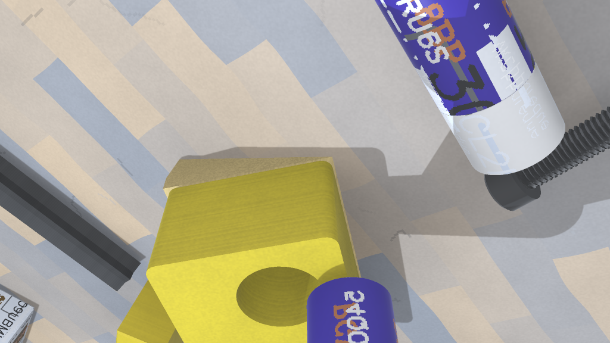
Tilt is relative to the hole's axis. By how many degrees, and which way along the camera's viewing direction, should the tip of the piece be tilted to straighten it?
4° away from the camera

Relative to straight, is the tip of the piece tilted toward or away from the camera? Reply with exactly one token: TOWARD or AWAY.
TOWARD

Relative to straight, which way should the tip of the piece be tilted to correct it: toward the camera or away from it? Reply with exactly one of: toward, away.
away

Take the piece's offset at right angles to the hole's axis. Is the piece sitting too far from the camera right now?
No

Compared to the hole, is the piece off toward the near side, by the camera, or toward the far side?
Toward the near side, 1.1 mm.

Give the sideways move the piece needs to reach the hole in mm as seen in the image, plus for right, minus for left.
-17.0 mm

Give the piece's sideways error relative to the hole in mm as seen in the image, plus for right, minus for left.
+17.0 mm
